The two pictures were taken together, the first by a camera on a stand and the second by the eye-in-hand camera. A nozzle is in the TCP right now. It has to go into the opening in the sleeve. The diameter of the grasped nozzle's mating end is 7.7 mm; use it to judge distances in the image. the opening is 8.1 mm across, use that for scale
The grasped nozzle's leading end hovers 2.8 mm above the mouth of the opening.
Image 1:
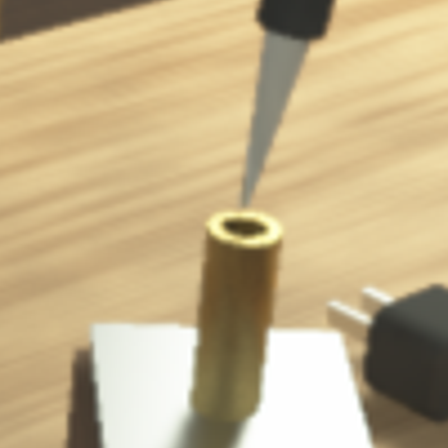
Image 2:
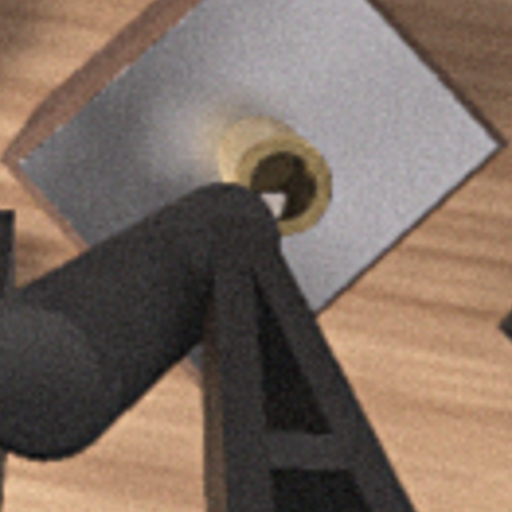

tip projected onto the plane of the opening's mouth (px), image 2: (276, 196)
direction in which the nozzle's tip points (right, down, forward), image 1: [-0.21, 0.95, 0.22]
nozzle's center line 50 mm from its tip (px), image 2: (175, 275)
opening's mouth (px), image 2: (283, 186)
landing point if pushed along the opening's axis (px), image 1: (241, 223)
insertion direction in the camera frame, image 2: [0.02, 0.08, 1.00]
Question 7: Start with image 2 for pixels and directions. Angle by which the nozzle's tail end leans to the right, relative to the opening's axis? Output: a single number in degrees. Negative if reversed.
-16
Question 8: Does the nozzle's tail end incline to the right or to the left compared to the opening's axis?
left
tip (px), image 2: (278, 199)
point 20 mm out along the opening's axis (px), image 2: (301, 208)
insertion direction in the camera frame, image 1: [-0.04, 0.91, 0.42]
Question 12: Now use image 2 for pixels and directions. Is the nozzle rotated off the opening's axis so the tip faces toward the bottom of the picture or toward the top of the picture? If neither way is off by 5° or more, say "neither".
neither
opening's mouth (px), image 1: (244, 227)
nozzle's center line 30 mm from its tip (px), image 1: (291, 23)
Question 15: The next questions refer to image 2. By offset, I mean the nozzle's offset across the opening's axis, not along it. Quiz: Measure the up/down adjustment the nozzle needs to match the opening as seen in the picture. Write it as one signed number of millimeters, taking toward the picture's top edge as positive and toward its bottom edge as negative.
+1.2 mm
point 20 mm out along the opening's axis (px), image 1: (257, 110)
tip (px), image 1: (243, 207)
